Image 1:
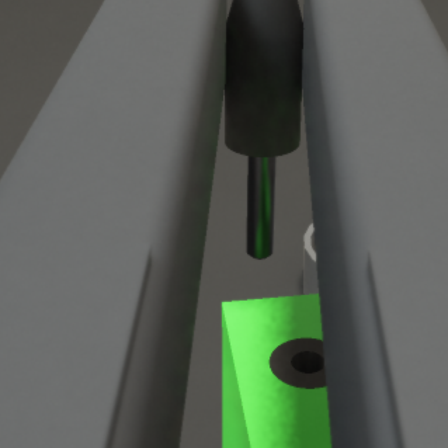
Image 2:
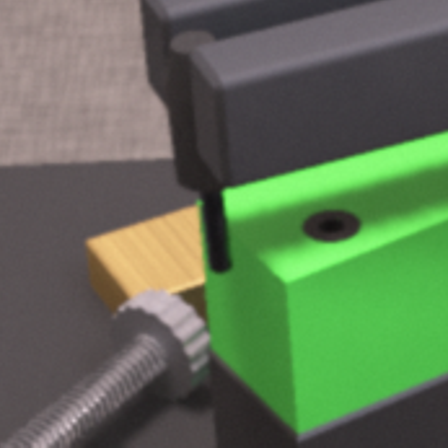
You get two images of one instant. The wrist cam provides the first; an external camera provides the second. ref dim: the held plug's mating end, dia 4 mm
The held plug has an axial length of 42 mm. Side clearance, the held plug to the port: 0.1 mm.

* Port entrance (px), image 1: (307, 362)
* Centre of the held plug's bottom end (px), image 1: (259, 254)
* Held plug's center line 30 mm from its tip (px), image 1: (264, 60)
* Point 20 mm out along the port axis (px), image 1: (312, 222)
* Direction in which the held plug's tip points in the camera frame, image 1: [-0.03, 0.95, 0.31]
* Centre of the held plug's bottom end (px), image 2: (221, 269)
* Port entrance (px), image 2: (331, 226)
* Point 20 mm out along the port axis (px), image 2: (324, 121)
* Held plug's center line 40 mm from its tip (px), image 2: (194, 52)
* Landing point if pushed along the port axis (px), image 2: (222, 280)
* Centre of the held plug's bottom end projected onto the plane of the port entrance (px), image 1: (259, 266)
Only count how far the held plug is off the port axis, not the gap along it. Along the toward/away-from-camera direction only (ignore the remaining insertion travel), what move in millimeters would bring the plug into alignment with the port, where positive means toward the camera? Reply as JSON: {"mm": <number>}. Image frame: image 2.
{"mm": -13.0}
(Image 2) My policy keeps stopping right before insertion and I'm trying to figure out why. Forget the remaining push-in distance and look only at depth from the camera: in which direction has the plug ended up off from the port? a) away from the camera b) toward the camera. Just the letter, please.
b
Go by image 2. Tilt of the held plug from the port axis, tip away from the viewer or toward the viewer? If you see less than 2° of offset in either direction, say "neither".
neither
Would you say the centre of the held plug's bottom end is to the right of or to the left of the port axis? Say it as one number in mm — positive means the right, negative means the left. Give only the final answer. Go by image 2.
-18.3
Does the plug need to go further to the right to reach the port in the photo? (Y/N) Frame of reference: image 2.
Y
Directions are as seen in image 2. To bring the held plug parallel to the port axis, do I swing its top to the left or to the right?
Right
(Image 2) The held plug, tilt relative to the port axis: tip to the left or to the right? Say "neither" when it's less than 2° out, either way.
neither
